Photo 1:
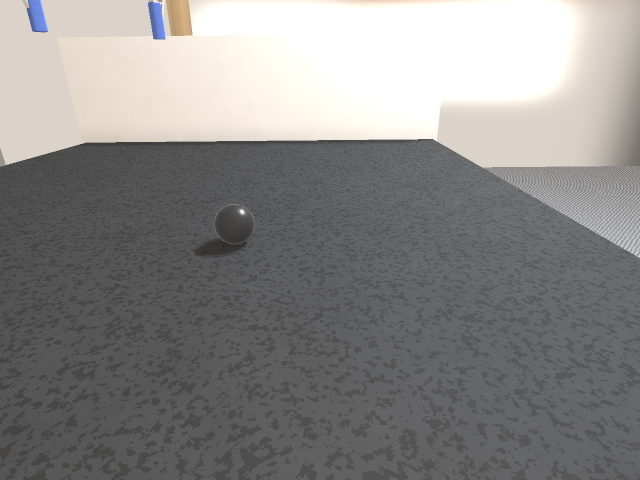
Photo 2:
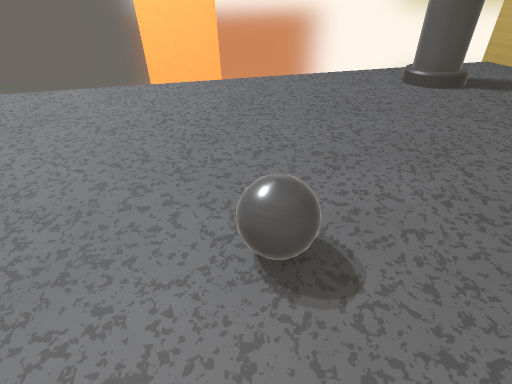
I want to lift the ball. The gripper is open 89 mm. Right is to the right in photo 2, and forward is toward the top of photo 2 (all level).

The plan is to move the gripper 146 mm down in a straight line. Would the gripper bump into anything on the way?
No
